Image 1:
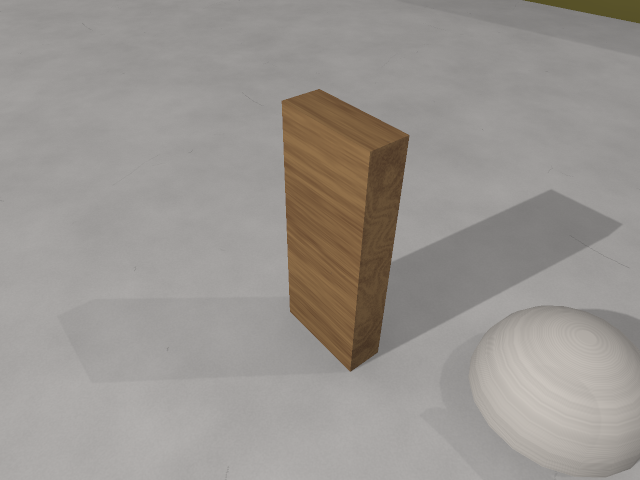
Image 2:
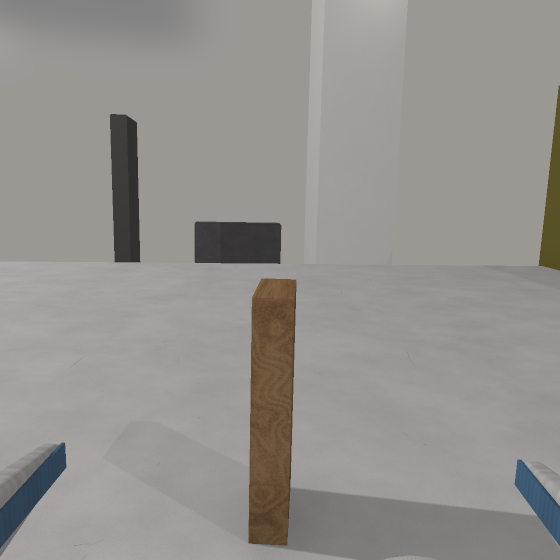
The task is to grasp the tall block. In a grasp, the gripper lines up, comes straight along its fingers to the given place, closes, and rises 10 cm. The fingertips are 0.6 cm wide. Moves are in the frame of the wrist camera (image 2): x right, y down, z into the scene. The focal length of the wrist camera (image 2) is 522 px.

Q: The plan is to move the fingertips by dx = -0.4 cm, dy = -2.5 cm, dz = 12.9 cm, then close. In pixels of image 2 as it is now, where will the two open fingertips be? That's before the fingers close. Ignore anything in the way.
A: (167, 313) and (384, 320)

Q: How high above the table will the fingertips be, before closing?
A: 7.8 cm

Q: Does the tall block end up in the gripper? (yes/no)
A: yes

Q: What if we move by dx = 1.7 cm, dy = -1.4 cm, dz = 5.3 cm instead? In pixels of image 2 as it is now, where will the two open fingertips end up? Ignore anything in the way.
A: (180, 361) and (494, 372)

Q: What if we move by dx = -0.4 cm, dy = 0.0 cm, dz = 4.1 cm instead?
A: (107, 410) and (441, 422)
